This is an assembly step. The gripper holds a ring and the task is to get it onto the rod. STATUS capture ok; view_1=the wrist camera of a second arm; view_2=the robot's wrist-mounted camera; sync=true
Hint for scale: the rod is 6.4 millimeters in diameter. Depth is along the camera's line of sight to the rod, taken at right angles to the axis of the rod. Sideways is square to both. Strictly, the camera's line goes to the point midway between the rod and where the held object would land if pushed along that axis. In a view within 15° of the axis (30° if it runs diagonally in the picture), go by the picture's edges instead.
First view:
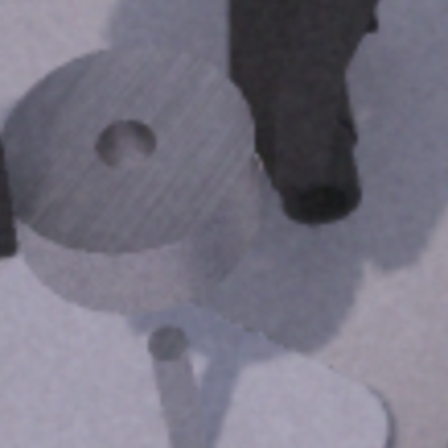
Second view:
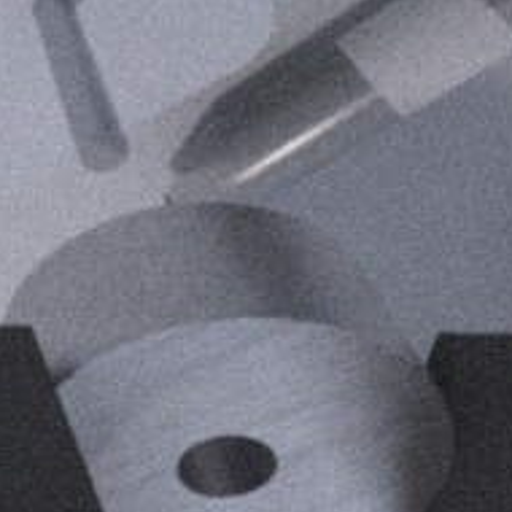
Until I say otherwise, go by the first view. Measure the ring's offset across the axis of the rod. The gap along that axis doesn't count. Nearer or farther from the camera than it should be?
farther

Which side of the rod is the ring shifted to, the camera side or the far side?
The far side, 1.7 mm.
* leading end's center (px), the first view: (139, 208)
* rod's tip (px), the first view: (167, 343)
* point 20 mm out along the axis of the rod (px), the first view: (152, 274)
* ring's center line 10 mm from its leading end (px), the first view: (130, 165)
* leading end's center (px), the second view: (180, 340)
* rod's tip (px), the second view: (103, 152)
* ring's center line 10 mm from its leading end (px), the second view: (210, 422)
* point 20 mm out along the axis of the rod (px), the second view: (139, 256)
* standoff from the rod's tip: 34.5 mm
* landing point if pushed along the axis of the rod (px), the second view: (108, 141)
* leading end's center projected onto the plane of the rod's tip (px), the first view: (165, 334)

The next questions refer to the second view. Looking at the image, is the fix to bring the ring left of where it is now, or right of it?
The fix is to bring it left.

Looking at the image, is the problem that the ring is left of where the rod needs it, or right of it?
It's right of it.
